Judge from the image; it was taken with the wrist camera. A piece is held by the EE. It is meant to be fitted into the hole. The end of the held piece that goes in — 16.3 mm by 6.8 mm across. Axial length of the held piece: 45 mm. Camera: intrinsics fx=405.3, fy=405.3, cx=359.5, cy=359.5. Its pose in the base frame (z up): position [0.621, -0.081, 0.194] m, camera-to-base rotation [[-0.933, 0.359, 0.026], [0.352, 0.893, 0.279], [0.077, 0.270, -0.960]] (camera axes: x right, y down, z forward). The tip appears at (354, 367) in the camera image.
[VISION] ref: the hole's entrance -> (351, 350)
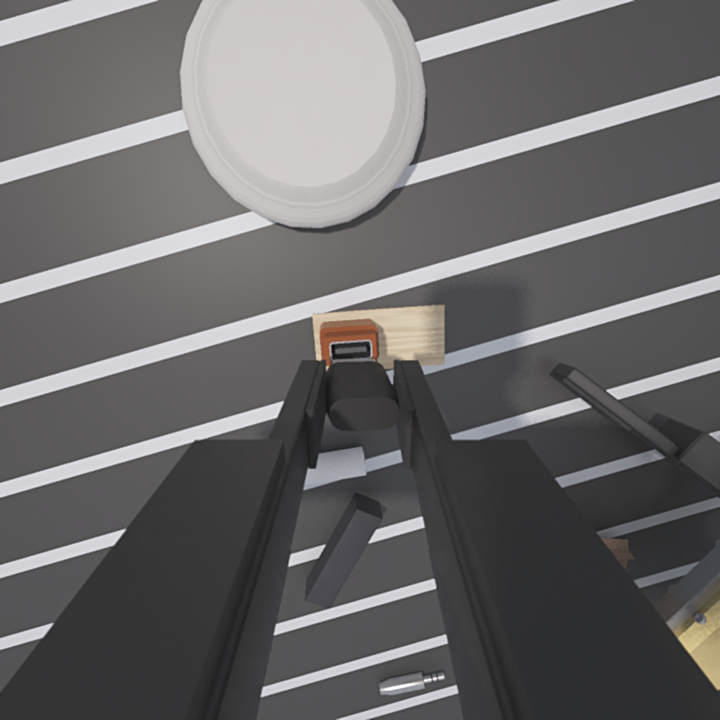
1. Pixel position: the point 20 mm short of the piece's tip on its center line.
(357, 384)
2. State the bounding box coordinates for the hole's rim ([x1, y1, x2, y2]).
[330, 340, 371, 360]
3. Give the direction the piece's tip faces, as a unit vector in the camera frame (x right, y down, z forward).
[-0.08, -0.27, 0.96]
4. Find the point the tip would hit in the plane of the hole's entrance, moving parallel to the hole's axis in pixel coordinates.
(351, 356)
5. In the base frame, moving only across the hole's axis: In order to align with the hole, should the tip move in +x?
no
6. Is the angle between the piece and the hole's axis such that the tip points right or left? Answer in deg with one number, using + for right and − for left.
0.0
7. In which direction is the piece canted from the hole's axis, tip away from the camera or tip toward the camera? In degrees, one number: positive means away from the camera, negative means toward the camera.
0.0
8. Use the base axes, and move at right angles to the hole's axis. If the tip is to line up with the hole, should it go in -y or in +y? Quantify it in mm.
2.6 mm -y
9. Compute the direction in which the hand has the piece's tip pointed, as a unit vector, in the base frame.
[0.00, 0.00, -1.00]
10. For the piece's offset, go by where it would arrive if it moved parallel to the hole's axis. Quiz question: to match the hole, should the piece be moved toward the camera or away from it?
Toward it
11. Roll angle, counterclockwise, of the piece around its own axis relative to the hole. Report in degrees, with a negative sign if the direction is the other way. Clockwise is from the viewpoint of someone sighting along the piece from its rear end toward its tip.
-3.3
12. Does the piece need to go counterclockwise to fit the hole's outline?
Yes
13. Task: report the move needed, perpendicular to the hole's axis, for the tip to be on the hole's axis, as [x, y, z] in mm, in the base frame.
[-0.7, -2.6, 0.0]
